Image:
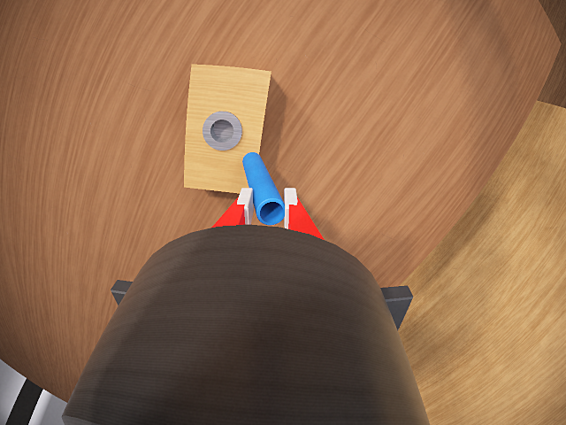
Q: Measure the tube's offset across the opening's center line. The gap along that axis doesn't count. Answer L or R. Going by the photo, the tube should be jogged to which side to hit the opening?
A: L

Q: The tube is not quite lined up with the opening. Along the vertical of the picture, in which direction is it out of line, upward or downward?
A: Downward

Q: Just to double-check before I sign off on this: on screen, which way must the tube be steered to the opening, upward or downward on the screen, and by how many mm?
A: Upward, 26.7 mm

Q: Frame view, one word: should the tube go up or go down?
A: up

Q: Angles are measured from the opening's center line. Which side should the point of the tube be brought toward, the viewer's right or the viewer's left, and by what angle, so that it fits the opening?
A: The viewer's right, 9°
